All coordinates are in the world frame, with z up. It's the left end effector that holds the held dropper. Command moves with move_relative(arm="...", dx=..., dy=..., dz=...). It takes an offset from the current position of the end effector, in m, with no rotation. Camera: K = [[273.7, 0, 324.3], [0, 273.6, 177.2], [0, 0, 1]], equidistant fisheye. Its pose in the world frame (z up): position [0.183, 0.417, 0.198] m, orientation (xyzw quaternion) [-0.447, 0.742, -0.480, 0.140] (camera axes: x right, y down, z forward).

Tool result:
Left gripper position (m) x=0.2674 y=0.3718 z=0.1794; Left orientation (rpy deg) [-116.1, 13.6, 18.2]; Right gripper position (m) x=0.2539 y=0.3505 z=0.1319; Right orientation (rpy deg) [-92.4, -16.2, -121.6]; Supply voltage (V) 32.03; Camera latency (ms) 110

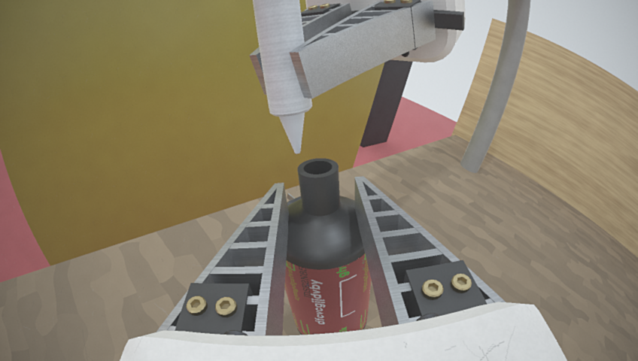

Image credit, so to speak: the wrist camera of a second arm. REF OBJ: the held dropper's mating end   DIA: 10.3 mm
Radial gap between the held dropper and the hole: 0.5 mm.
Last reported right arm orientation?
[-92.4, -16.2, -121.6]
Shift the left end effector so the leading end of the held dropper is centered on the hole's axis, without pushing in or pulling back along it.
move_relative(arm="left", dx=-0.0064, dy=-0.0044, dz=0.0022)
